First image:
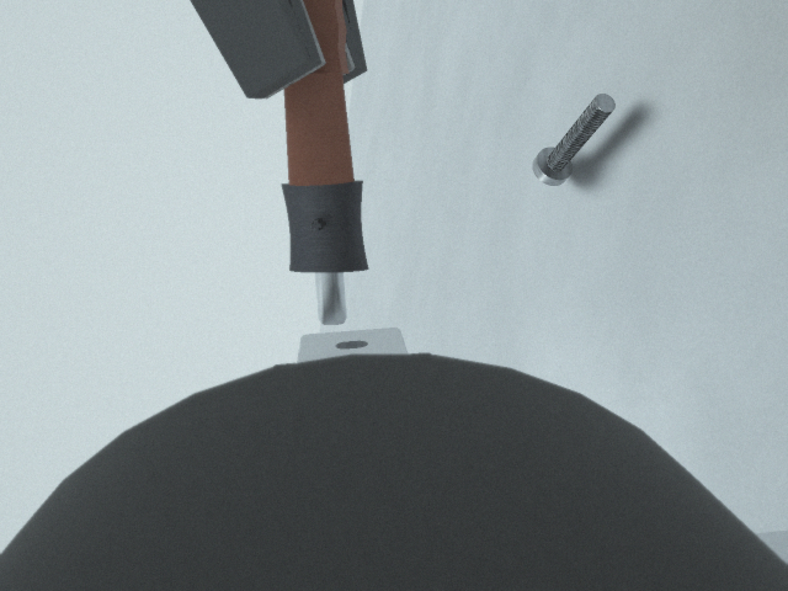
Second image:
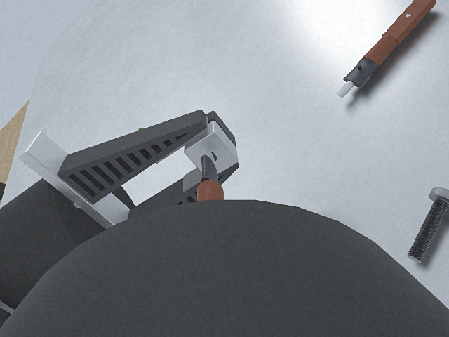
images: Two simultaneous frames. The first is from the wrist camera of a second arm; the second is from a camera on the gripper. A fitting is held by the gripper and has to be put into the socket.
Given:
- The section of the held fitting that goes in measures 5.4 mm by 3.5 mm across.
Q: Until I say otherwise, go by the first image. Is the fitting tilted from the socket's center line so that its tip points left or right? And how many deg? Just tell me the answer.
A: 0°
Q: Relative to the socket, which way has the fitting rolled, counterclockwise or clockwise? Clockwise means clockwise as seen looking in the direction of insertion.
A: Clockwise
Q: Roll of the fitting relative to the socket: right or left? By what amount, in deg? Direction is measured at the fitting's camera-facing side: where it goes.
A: Left, 16°
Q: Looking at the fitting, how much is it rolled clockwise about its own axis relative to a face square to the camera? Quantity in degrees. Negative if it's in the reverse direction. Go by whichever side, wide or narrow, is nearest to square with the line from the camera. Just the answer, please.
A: 17
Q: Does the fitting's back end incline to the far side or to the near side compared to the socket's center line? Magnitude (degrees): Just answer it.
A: 0°
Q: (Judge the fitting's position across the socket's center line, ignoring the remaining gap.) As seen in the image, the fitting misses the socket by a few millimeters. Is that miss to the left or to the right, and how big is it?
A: To the left, 3.2 mm
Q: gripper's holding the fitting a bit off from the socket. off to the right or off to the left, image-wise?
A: to the left
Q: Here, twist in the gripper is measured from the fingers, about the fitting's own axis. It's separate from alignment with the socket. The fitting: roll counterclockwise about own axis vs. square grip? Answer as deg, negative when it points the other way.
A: 16
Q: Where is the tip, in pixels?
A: [333, 322]
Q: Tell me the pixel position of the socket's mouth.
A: [351, 344]
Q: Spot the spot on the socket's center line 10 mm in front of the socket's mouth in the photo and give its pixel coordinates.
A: [347, 293]
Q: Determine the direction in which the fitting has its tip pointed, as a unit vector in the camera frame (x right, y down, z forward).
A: [0.06, 0.96, 0.27]
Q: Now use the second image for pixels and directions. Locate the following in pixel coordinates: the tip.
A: [209, 156]
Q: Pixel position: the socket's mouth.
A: [211, 156]
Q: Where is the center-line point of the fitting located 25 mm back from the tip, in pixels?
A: [210, 190]
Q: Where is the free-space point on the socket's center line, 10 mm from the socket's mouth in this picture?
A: [211, 169]
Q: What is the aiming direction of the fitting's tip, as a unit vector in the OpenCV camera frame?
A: [-0.04, -0.57, 0.82]
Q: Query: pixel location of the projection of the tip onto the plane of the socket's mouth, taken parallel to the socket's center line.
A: [209, 151]
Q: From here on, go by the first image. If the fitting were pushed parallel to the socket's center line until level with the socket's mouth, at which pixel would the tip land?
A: [334, 344]
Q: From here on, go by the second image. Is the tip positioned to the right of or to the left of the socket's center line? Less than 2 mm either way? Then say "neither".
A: neither
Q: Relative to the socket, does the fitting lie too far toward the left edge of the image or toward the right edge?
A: It lies too far toward the left edge.
